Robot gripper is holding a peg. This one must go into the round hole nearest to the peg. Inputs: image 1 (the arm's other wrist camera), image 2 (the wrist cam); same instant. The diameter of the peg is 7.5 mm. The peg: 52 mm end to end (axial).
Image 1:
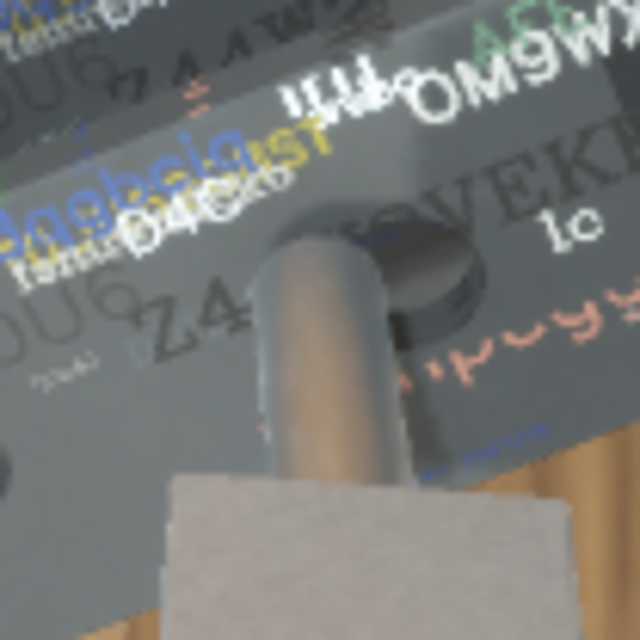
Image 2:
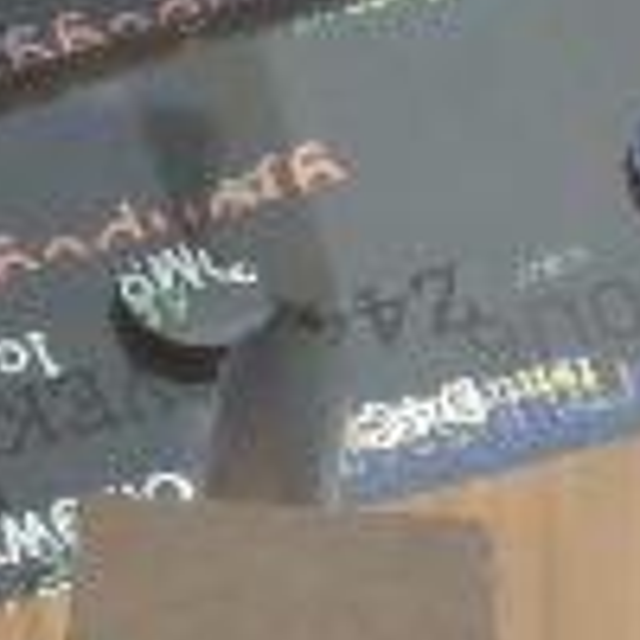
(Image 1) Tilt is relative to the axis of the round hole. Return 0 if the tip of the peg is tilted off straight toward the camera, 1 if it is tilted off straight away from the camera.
0

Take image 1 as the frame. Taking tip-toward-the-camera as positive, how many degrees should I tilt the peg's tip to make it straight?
-3 degrees

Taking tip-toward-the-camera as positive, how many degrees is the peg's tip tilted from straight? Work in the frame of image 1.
3 degrees

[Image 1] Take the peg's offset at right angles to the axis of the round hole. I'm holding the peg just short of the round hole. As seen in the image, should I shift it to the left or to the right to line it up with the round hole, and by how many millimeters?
To the right, 5 mm

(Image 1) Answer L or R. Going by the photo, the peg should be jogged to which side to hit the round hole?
R

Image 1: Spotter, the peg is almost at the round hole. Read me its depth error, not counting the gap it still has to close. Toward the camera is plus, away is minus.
+3 mm
